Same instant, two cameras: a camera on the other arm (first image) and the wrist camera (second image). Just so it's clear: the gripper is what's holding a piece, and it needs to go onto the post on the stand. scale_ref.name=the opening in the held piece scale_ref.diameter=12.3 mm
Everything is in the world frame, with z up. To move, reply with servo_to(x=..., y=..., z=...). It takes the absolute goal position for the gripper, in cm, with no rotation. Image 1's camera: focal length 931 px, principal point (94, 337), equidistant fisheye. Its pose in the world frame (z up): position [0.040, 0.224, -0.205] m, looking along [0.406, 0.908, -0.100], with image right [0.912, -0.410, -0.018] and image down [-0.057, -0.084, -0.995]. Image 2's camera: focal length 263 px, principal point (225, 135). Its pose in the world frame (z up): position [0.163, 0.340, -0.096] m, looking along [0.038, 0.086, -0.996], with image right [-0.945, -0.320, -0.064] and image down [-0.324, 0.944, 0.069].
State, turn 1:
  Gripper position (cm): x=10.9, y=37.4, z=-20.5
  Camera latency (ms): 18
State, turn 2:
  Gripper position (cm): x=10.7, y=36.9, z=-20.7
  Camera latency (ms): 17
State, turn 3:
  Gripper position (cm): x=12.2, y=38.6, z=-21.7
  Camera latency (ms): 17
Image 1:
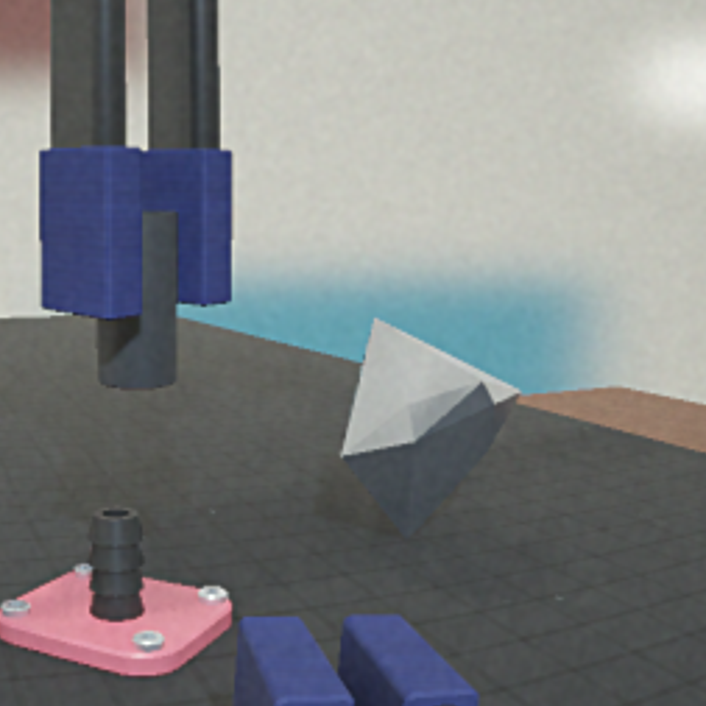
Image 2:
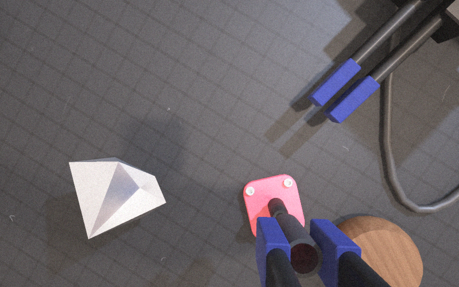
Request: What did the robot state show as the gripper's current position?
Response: x=12.2, y=38.6, z=-21.7
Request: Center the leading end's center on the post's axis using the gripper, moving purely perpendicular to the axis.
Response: servo_to(x=11.9, y=39.0, z=-21.7)
